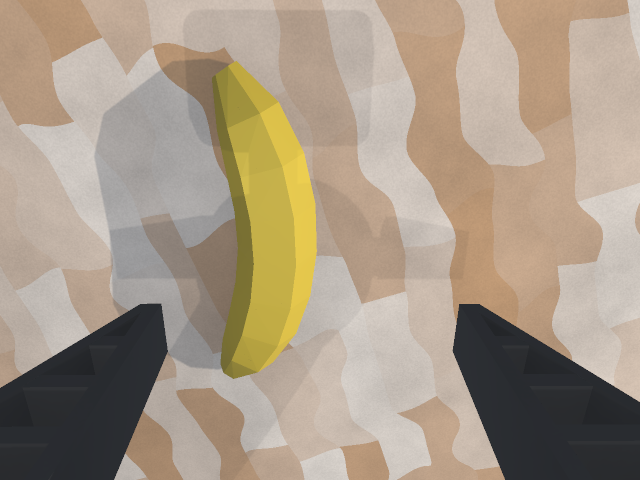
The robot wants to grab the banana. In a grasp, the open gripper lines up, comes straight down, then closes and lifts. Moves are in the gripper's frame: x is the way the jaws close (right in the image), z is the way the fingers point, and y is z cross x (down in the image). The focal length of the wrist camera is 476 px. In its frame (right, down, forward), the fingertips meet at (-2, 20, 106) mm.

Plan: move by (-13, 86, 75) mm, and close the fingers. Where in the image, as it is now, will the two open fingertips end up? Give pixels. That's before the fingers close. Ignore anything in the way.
(207, 398) and (356, 398)

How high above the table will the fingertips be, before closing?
17 mm

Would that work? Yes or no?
No
